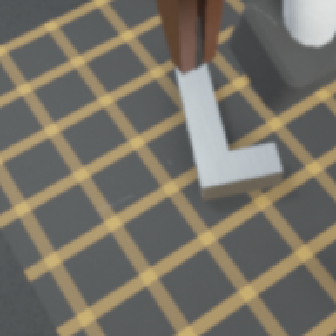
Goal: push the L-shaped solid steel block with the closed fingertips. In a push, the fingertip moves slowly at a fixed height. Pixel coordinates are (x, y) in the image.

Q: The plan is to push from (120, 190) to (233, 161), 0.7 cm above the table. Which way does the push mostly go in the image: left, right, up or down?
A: right

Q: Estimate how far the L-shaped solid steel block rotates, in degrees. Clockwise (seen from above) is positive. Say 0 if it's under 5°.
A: -34
